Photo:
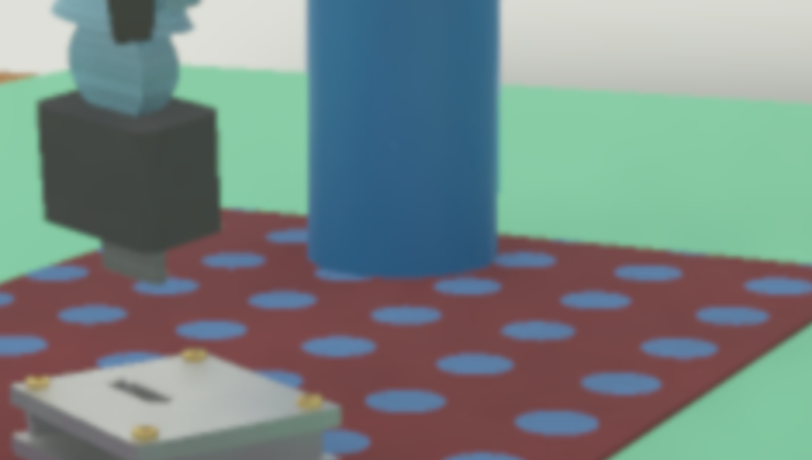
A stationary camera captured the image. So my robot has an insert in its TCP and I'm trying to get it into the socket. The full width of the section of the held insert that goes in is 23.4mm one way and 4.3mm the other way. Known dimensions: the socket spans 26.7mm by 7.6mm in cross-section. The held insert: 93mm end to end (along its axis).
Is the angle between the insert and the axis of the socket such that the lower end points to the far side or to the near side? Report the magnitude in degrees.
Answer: far side, 7°

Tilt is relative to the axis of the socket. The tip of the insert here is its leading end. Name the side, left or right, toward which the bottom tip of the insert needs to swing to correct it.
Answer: left

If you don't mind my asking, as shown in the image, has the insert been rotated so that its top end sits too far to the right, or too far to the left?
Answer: Its top end sits 2° too far to the left.

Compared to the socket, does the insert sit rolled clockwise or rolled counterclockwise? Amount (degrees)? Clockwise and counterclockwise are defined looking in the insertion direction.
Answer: counterclockwise, 11°

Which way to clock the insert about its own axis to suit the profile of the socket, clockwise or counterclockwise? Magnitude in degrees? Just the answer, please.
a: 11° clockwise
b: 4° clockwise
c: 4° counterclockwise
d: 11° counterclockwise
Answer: a

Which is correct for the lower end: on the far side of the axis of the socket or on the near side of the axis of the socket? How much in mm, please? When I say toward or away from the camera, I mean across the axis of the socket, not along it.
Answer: Unclear from this view: somewhere between 9.0 mm to the near side and 6.0 mm to the far side. A closer look or another angle would help.

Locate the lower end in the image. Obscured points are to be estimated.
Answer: [134, 274]

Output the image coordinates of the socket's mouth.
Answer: [140, 390]

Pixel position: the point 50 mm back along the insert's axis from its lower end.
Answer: [124, 87]

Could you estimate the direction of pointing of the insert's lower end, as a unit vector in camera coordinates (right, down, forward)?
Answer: [0.07, 0.91, 0.41]

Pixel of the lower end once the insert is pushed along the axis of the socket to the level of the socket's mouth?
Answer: [137, 392]
